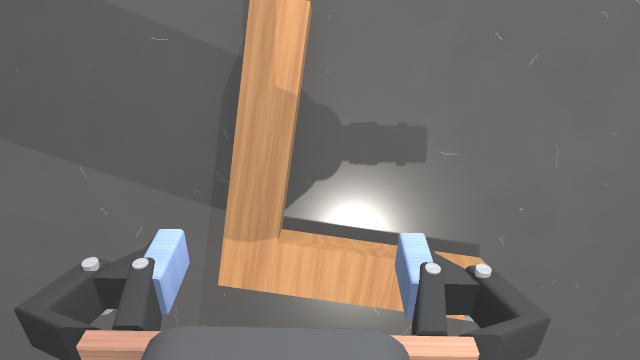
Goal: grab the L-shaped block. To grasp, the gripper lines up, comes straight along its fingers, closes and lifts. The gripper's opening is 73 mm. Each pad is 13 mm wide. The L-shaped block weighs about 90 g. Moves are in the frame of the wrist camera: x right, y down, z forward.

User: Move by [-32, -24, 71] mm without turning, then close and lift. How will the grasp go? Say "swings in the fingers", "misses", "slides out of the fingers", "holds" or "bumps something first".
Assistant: holds
